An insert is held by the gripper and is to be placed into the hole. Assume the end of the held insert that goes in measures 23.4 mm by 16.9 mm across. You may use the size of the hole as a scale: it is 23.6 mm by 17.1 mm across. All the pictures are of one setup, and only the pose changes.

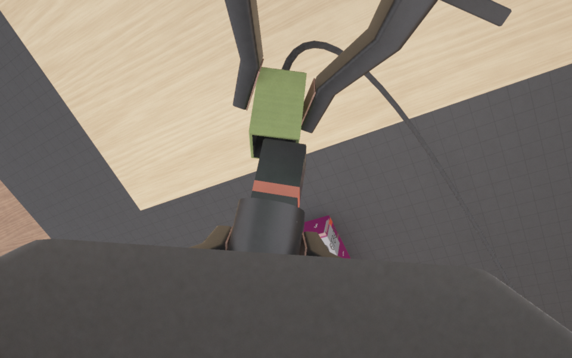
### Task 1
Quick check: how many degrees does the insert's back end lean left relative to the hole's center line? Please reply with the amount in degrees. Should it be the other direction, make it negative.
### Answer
4
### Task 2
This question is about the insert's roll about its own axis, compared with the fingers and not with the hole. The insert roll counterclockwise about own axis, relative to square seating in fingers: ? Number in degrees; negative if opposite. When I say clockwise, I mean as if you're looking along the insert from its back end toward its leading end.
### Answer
6
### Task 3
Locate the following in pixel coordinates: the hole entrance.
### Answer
(273, 149)
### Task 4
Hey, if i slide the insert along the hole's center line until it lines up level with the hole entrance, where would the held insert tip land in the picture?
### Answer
(286, 151)
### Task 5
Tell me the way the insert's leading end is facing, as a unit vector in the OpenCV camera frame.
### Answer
[0.17, -0.93, 0.31]

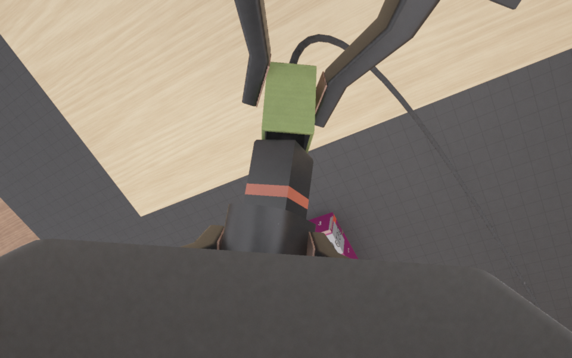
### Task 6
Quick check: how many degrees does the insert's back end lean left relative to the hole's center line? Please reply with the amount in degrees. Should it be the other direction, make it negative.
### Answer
5
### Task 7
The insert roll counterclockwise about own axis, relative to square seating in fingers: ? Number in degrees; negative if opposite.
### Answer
25
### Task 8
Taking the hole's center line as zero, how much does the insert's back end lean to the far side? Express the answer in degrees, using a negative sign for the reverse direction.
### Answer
6
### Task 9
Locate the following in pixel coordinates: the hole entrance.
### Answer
(285, 145)
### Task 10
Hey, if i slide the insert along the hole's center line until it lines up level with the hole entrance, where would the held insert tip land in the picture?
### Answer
(286, 145)
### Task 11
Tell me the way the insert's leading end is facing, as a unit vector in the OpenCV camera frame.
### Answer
[0.14, -0.96, 0.22]

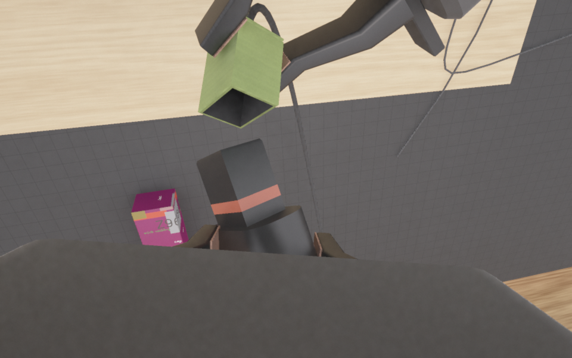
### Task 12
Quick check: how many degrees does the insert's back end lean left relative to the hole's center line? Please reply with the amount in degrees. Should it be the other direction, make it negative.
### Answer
-26
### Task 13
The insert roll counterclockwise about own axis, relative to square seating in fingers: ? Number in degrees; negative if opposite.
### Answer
-34
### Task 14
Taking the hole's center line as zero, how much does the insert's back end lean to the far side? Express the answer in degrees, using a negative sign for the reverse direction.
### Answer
19
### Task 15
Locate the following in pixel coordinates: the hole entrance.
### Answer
(236, 109)
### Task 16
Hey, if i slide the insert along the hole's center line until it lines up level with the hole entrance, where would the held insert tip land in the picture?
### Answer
(231, 113)
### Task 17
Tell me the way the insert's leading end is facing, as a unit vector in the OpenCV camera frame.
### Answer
[-0.32, -0.94, -0.08]

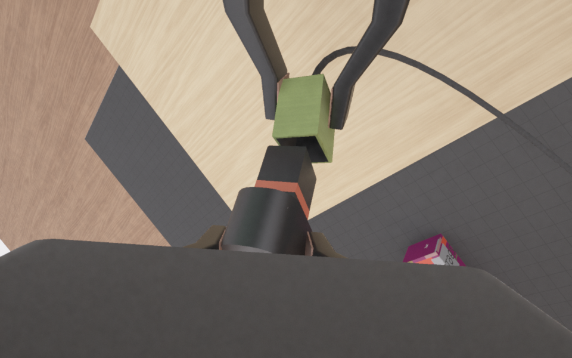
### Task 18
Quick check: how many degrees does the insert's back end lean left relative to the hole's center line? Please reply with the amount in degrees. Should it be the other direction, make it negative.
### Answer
6
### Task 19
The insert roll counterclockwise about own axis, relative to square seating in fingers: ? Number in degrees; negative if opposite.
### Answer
19
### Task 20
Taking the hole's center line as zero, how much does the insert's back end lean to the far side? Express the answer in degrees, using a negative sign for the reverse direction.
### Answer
-7
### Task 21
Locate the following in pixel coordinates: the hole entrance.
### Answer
(303, 150)
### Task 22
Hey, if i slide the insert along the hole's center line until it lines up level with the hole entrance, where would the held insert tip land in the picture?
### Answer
(294, 151)
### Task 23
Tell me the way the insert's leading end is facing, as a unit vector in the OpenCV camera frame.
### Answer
[0.23, -0.84, 0.49]

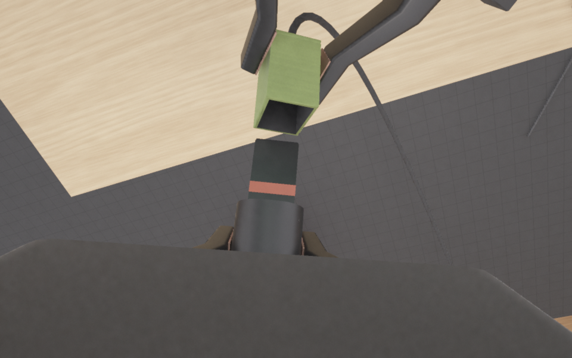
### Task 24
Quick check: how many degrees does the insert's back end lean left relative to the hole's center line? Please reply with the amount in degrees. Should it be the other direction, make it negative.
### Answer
1
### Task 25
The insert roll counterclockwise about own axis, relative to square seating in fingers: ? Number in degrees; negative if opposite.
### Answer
0
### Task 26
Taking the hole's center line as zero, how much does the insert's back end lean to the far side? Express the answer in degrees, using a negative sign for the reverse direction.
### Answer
0
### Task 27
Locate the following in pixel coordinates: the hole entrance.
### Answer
(283, 118)
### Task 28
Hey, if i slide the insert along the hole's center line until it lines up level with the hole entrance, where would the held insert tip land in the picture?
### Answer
(277, 131)
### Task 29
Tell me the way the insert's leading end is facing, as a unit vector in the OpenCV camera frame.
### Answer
[0.08, -0.94, 0.32]

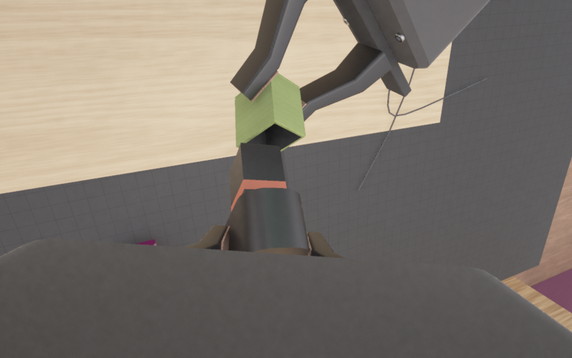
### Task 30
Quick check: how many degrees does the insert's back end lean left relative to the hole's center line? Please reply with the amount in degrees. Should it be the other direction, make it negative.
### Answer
-3
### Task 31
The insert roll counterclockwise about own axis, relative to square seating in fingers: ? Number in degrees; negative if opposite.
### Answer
-15
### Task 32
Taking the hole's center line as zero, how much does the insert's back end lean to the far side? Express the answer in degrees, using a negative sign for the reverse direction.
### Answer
-3
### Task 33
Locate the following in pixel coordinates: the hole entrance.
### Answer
(270, 142)
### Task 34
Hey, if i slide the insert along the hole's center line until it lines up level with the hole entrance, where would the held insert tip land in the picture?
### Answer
(252, 139)
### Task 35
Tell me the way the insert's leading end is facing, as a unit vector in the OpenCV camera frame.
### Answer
[-0.14, -0.86, 0.49]
